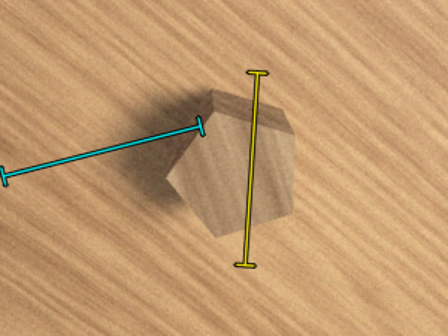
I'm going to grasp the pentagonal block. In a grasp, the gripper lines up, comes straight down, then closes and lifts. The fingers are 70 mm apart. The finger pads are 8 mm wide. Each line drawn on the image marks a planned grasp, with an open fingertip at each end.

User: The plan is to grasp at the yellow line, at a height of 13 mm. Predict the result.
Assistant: It's held firmly, and lifts cleanly.
